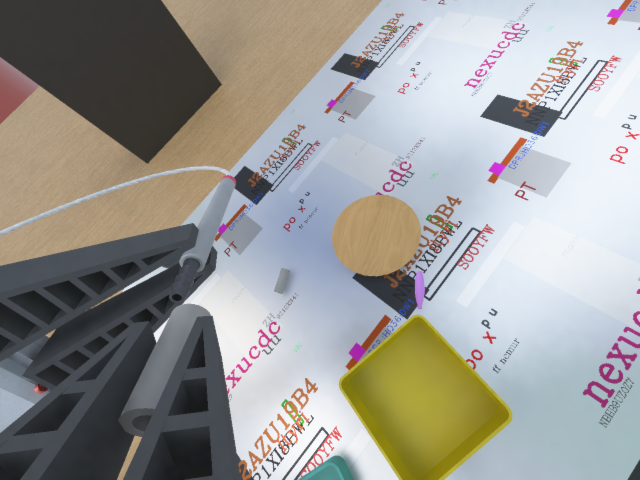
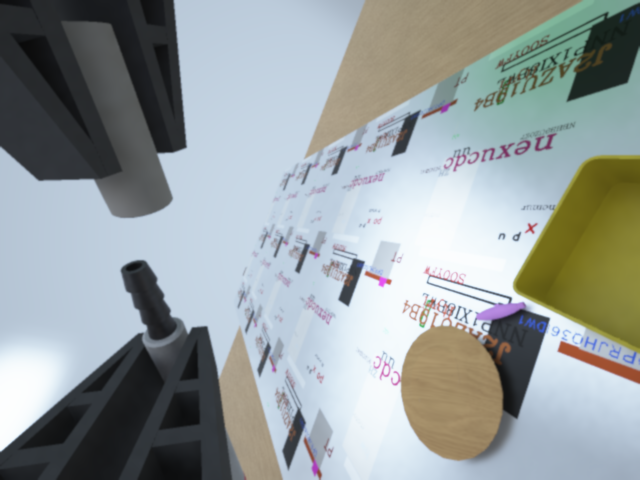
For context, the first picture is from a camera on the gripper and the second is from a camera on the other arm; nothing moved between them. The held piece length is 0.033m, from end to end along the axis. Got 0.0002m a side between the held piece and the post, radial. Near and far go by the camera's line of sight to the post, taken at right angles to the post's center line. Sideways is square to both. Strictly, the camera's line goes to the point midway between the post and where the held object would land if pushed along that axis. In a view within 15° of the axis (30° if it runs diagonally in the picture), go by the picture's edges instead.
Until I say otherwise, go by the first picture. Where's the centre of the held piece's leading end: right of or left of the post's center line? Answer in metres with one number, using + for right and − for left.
0.0070
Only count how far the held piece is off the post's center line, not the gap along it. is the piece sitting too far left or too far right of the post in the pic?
too far right
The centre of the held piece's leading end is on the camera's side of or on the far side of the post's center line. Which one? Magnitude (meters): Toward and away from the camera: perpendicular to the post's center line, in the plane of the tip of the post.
Camera's side, 0.0045 m
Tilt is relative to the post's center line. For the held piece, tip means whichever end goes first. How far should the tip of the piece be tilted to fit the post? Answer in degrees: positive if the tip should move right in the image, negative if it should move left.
-2°
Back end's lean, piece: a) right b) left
b
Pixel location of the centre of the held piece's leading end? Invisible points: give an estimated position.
(192, 317)
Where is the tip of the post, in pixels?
(176, 297)
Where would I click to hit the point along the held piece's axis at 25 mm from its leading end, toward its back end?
(162, 390)
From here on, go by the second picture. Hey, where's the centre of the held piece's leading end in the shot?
(143, 205)
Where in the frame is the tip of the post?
(134, 266)
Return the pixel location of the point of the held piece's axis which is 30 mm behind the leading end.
(75, 46)
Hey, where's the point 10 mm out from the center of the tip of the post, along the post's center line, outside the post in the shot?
(116, 227)
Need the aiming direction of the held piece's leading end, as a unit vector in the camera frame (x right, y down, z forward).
[0.04, 0.83, 0.56]
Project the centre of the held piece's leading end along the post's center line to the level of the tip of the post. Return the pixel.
(159, 246)
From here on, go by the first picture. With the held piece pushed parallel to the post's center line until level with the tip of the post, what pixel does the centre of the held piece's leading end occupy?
(200, 294)
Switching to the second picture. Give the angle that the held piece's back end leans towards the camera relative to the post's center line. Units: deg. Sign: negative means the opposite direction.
1
